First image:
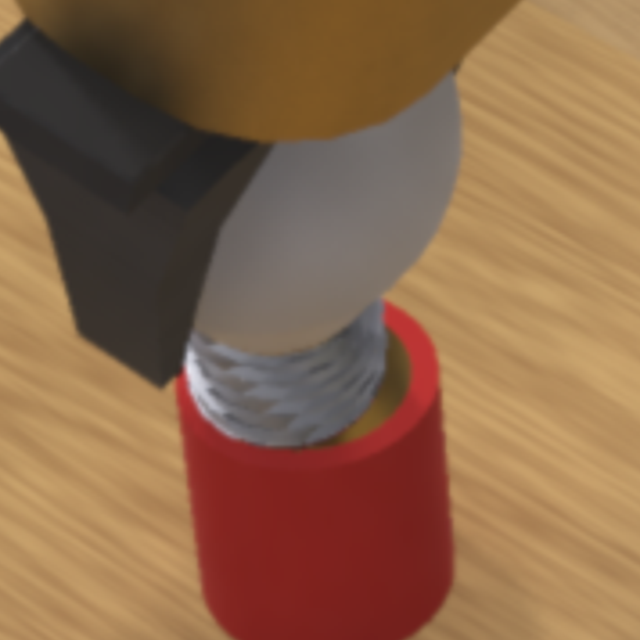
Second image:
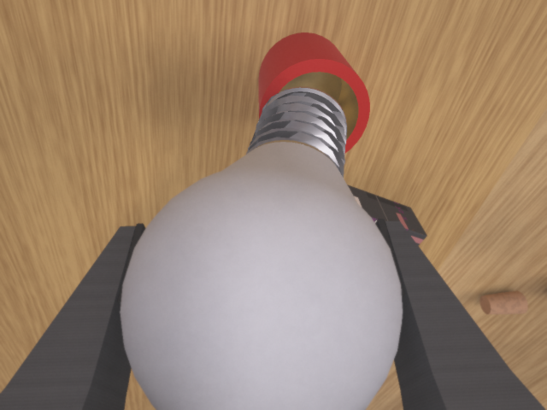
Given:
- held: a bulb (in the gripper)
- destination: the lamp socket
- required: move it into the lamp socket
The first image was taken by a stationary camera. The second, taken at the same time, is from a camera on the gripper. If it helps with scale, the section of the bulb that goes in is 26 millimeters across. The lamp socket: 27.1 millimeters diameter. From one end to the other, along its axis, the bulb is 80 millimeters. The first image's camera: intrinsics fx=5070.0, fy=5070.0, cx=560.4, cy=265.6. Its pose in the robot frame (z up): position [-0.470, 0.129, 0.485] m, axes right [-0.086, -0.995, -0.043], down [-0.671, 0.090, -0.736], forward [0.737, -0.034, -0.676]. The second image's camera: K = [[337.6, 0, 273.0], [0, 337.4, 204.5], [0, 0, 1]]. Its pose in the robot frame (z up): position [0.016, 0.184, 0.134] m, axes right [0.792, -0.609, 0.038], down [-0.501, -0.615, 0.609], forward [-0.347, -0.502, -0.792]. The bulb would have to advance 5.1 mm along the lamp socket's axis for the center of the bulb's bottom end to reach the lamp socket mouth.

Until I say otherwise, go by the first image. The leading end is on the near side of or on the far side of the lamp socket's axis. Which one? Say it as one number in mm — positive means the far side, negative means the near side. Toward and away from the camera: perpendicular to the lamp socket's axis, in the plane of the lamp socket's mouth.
-3.0

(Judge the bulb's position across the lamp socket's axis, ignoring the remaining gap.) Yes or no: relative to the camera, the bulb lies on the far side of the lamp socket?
No

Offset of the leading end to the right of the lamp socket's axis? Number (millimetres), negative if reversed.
-2.3

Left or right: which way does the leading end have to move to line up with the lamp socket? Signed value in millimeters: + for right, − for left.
+2.3

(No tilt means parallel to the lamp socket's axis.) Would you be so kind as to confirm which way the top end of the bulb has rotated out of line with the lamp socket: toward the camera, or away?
Toward

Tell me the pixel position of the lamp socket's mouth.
(307, 376)

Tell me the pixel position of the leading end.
(287, 366)

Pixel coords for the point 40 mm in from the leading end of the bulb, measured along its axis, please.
(266, 202)

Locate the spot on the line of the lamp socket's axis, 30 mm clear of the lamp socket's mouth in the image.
(288, 202)

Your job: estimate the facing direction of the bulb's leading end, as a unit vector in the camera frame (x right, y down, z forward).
[0.02, 0.51, 0.86]

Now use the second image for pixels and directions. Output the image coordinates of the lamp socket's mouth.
(314, 117)

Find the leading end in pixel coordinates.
(303, 124)

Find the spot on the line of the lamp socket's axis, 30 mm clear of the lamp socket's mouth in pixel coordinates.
(331, 168)

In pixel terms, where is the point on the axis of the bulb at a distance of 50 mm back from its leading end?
(269, 268)

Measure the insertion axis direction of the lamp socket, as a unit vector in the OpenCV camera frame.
[-0.04, -0.61, 0.79]

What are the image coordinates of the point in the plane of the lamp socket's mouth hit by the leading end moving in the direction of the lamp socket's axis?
(302, 117)

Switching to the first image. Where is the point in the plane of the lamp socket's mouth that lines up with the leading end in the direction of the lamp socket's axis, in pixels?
(290, 394)
